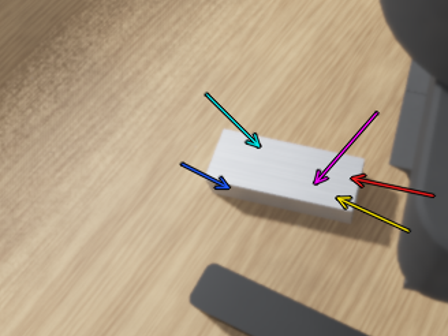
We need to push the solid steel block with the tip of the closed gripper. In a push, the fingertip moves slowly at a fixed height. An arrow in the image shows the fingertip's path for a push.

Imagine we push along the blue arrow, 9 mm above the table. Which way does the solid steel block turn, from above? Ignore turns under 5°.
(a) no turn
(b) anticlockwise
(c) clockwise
b
